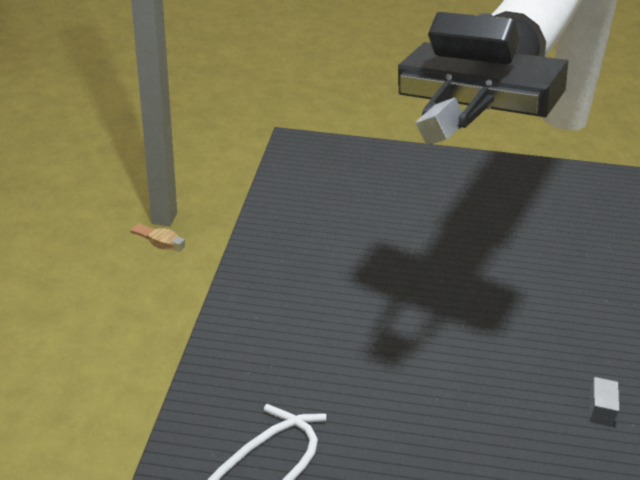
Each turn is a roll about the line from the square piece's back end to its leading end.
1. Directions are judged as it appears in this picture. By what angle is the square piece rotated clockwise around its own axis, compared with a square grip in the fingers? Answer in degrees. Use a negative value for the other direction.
-28.6
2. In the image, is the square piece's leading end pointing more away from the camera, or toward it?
Toward
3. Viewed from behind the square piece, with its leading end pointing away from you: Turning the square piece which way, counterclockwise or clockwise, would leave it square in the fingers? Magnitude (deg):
28.6° counterclockwise
